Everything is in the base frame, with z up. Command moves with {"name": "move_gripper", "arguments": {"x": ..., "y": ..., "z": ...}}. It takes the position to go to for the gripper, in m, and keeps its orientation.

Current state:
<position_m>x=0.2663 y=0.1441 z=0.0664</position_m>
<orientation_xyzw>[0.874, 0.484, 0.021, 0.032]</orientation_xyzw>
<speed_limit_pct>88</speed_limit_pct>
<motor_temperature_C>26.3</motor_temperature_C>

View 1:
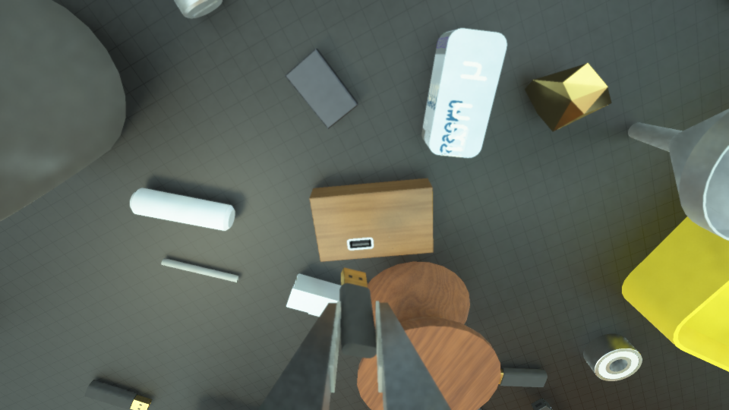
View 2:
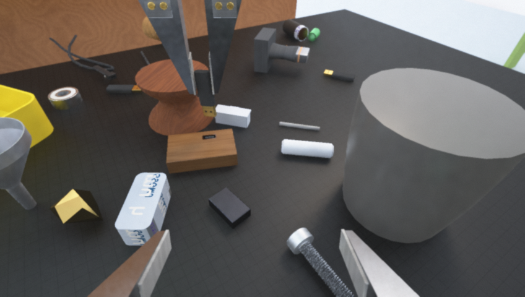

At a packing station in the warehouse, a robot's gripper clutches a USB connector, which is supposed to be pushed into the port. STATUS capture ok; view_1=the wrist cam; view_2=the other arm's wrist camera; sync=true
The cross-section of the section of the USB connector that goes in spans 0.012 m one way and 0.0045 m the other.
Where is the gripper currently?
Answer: x=0.2663 y=0.1441 z=0.0664

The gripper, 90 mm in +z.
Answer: {"name": "move_gripper", "arguments": {"x": 0.2663, "y": 0.1441, "z": 0.1564}}

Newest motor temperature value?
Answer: 26.3 C
